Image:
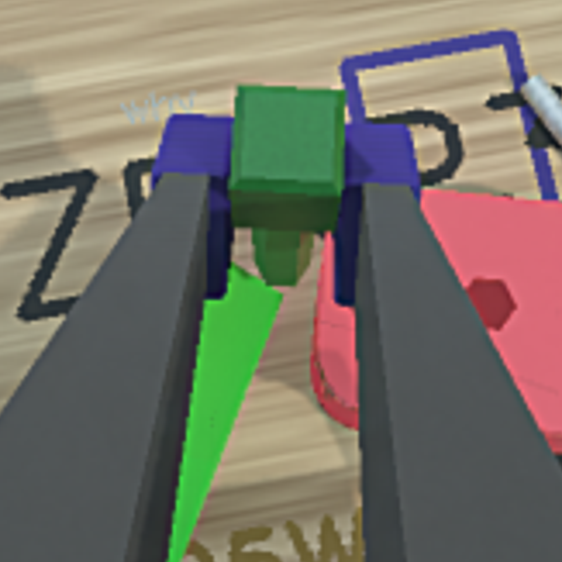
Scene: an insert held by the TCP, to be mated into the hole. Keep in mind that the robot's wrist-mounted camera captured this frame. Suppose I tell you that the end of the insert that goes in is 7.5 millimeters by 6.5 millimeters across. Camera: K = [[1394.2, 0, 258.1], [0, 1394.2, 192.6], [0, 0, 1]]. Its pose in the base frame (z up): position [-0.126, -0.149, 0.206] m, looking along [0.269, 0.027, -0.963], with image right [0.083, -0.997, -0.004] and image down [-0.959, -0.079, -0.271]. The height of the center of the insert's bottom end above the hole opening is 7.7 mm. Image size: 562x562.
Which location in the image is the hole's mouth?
[487, 303]
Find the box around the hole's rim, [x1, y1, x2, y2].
[459, 277, 515, 330]
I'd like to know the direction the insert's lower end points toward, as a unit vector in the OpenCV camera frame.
[0.00, 0.27, 0.96]
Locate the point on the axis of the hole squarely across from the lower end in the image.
[496, 292]
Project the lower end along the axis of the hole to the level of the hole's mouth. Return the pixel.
[281, 274]
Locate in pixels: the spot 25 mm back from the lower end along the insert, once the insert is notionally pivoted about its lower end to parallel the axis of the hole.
[284, 212]
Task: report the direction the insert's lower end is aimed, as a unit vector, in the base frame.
[0.00, 0.00, -1.00]
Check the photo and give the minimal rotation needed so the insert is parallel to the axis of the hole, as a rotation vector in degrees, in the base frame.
[0, 0, 0]
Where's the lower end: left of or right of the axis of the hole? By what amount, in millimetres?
left, 27.6 mm
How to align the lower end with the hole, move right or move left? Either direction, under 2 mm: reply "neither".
right
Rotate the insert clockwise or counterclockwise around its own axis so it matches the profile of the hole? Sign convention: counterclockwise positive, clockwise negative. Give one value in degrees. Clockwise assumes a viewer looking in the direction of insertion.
-3
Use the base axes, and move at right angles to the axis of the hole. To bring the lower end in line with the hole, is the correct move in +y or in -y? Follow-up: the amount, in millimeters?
-y, 27.9 mm
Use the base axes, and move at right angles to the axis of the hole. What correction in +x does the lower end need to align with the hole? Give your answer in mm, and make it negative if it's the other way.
-1.7
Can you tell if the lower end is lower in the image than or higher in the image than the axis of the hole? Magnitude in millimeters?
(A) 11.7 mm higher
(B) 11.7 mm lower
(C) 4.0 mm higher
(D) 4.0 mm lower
C
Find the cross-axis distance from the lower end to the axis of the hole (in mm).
27.9 mm
